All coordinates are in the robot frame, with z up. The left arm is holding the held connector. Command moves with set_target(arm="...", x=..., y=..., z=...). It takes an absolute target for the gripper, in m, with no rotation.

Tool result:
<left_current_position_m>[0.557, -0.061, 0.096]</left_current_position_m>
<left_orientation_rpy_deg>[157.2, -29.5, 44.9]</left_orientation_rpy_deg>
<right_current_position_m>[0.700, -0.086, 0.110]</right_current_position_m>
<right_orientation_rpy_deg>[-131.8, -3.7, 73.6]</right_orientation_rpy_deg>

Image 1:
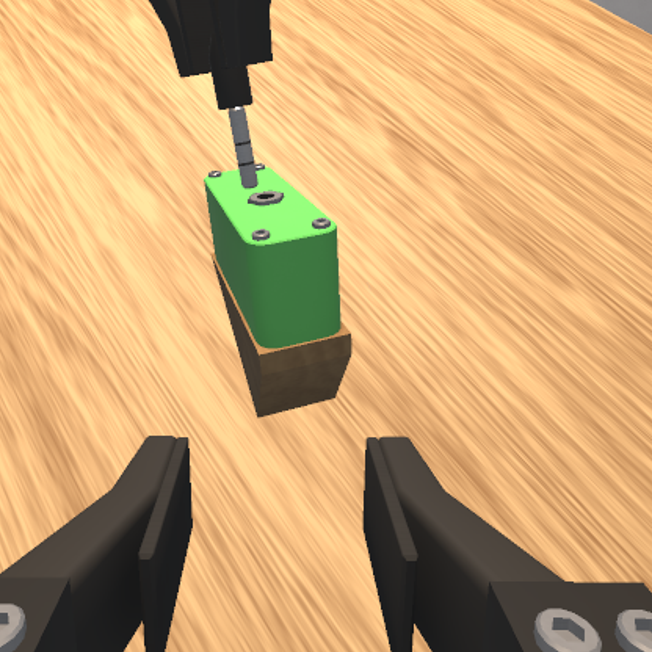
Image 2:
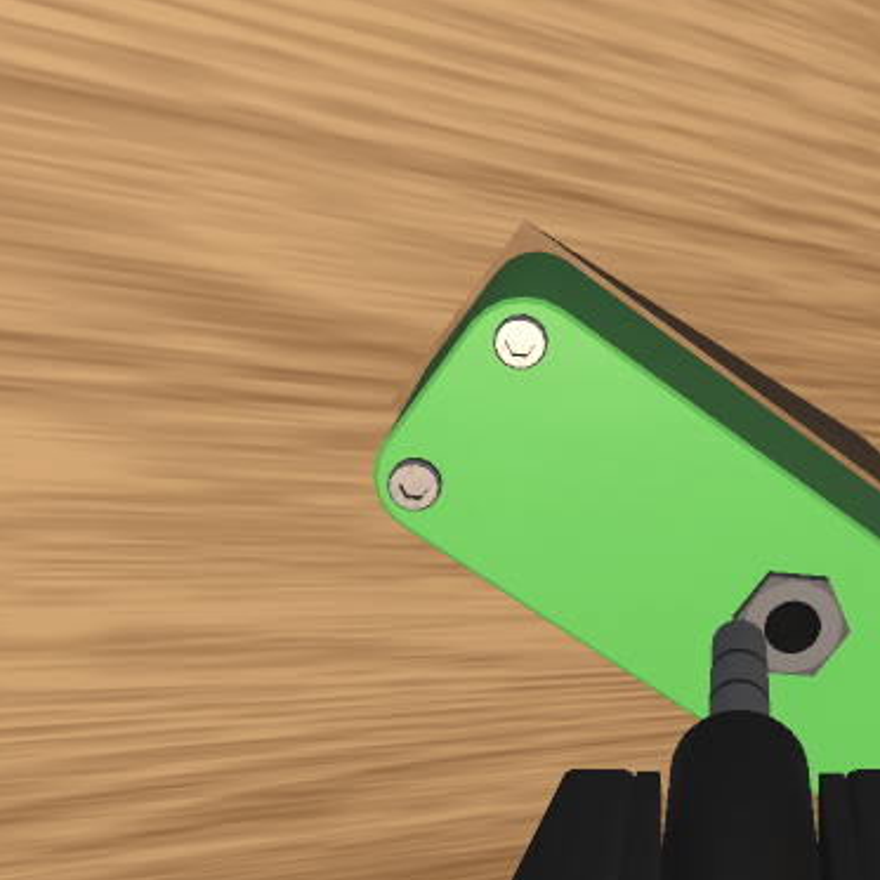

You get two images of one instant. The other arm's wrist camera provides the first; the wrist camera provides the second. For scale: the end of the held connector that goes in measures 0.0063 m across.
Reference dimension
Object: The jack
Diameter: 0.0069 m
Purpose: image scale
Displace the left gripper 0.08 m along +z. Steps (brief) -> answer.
Now at [0.557, -0.061, 0.096]
Move by [0.000, 0.000, 0.080]
x: 0.557 + 0.000 = 0.557
y: -0.061 + 0.000 = -0.061
z: 0.096 + 0.080 = 0.176
=> set_target(arm="left", x=0.557, y=-0.061, z=0.176)
